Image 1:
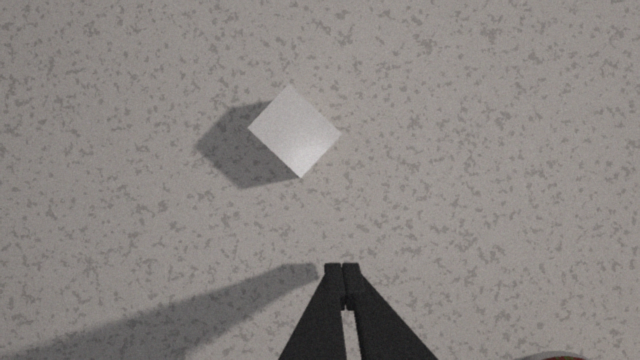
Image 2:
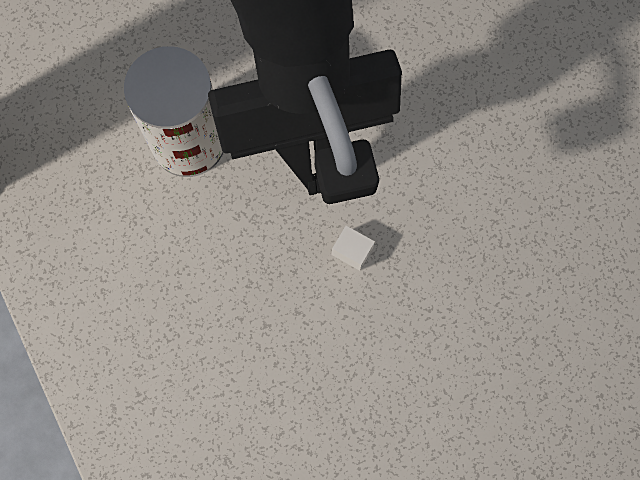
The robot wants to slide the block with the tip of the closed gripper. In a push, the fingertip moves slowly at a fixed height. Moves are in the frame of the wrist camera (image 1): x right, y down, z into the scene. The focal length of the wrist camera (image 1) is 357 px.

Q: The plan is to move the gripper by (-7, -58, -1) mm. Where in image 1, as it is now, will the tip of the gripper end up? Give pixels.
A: (325, 130)

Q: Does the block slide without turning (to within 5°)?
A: No

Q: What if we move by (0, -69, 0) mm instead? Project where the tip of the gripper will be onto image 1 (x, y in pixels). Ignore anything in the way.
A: (341, 104)

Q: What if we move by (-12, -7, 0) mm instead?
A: (311, 253)

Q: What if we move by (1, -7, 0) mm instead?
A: (342, 253)

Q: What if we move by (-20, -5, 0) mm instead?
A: (293, 258)
